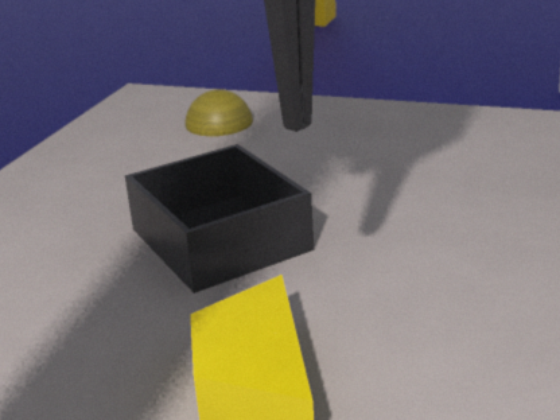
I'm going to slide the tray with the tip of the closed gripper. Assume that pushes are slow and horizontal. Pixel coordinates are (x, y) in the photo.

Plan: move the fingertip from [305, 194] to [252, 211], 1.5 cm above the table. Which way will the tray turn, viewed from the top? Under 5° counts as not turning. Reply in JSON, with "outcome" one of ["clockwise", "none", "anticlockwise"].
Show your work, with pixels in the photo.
In the photo, it goes mostly left.
The center of mass is at [218, 219].
The push's line passes through the center of mass.
Pushing left, through the center of mass, slides it with almost no turn.
Answer: {"outcome": "none"}
